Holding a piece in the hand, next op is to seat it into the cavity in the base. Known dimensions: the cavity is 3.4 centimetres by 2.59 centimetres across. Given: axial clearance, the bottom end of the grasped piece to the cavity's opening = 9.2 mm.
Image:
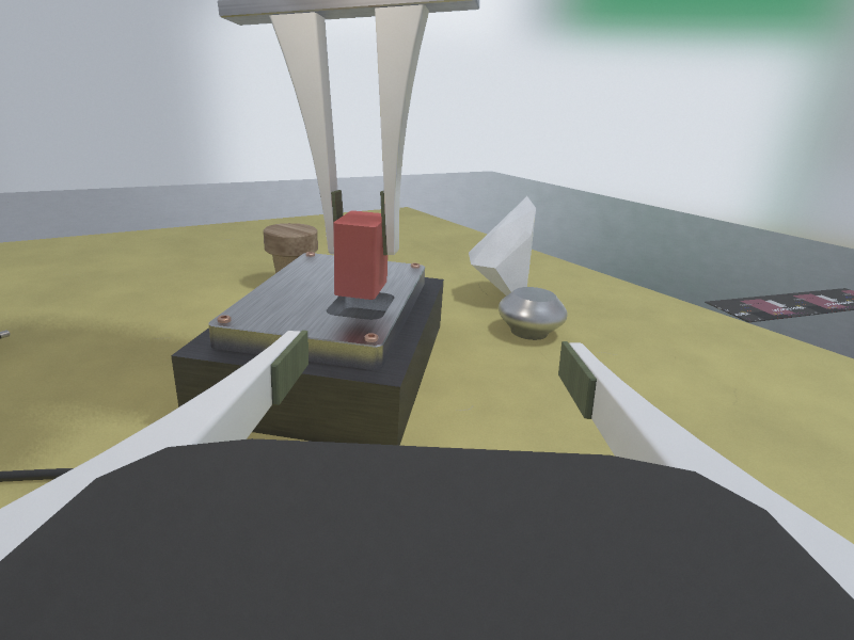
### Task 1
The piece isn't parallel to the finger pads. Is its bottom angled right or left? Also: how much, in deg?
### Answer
6 degrees left
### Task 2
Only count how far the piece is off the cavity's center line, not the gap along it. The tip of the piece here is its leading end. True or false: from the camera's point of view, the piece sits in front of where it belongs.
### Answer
True
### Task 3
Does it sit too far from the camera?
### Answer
No.
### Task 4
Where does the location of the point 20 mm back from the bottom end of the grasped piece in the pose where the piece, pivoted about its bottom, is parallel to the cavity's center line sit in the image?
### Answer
(362, 244)
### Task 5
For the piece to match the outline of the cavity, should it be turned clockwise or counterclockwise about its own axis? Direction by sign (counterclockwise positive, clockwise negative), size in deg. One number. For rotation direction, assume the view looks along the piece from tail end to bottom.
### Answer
0
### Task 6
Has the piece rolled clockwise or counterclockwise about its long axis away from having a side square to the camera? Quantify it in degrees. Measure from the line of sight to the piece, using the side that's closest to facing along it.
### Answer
15 degrees clockwise
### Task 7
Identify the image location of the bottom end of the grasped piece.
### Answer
(361, 287)
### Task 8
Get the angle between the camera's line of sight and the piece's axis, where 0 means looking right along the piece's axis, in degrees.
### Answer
70
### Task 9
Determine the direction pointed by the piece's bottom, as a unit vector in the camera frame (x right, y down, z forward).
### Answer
[-0.06, 0.92, 0.40]
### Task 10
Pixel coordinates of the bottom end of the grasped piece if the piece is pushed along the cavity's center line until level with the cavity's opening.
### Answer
(361, 306)
